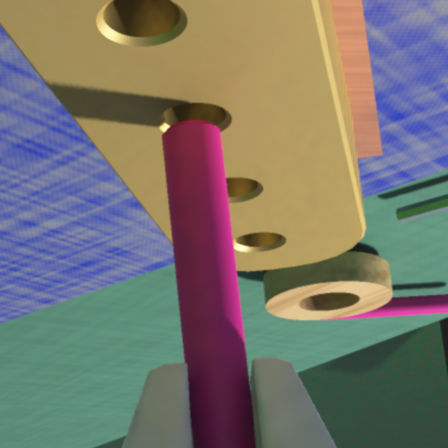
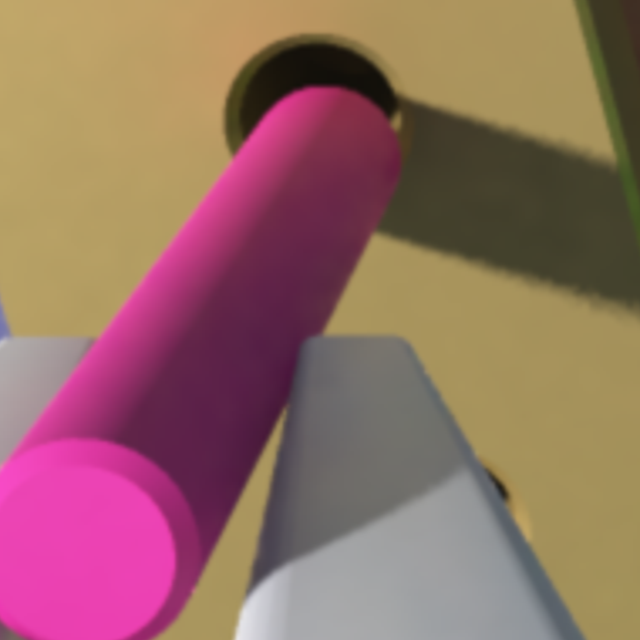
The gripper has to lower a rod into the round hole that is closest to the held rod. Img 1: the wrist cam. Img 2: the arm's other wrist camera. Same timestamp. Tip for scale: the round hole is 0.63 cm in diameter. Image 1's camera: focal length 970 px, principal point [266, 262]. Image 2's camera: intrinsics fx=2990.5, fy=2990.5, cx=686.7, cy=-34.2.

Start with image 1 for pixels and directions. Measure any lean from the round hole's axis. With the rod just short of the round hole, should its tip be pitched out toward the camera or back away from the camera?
Back away from the camera
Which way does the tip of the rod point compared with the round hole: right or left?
Left
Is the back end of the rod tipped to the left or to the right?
right
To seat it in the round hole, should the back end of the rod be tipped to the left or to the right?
left
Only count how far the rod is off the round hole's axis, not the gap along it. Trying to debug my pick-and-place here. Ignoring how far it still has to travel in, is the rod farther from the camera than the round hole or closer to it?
Closer
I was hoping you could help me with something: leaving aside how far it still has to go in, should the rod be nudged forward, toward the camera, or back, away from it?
back
